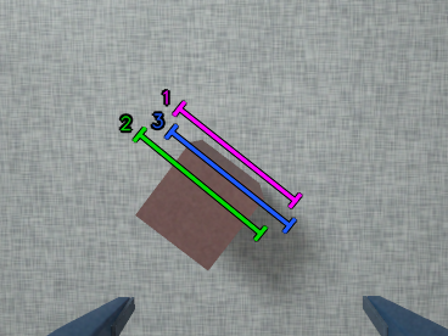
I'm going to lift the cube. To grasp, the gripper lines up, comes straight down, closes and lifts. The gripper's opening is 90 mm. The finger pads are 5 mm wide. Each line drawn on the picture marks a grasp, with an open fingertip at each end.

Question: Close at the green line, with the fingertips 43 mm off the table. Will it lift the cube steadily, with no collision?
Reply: Yes
